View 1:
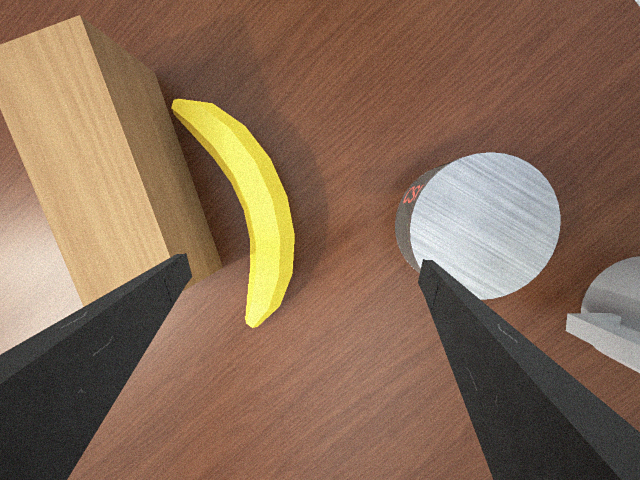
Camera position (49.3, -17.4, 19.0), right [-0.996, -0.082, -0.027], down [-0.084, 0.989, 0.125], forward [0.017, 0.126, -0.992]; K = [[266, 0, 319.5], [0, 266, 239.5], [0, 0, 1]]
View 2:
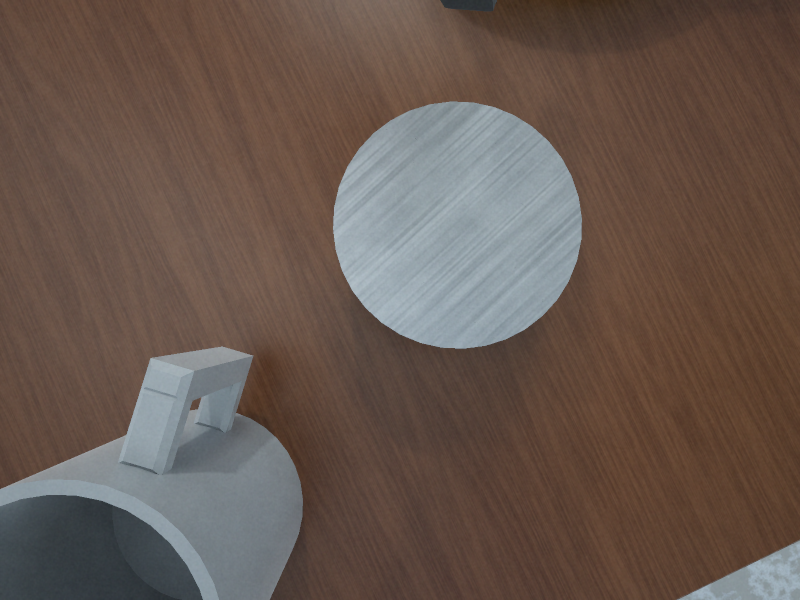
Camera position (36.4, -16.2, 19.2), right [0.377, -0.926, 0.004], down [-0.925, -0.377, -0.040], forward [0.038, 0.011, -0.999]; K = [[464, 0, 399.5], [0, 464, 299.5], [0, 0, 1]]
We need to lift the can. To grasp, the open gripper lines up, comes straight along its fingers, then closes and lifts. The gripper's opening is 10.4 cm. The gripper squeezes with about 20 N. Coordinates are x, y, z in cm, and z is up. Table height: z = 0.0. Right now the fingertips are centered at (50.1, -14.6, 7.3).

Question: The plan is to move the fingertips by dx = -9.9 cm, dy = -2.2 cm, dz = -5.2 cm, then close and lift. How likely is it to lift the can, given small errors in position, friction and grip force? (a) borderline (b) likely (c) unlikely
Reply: b
